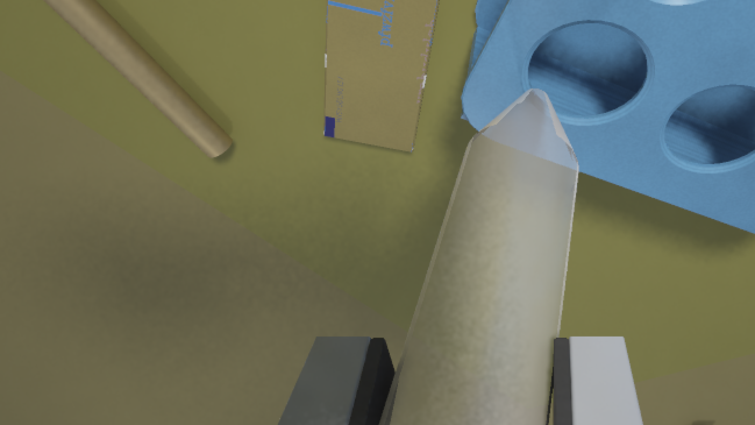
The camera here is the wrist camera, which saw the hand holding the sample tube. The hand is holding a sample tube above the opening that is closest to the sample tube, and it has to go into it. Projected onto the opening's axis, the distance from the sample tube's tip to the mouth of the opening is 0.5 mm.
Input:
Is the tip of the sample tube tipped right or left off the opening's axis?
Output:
Right
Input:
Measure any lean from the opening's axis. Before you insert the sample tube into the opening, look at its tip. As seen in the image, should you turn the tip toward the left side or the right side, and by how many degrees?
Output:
The left side, 7 degrees
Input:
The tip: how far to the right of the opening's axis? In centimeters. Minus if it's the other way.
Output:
-1.24
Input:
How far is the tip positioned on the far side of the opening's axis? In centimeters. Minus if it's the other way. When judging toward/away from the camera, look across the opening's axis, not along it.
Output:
0.55
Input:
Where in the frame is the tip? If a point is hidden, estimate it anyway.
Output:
(536, 98)
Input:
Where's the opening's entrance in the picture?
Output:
(587, 77)
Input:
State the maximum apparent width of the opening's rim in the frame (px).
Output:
120 px
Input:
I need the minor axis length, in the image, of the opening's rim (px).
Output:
94 px
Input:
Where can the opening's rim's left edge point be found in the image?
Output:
(527, 79)
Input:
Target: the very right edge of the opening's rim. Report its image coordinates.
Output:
(648, 75)
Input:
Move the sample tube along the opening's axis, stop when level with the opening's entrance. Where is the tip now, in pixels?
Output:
(536, 96)
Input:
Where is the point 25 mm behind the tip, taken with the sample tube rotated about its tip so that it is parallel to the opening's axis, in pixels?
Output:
(534, 175)
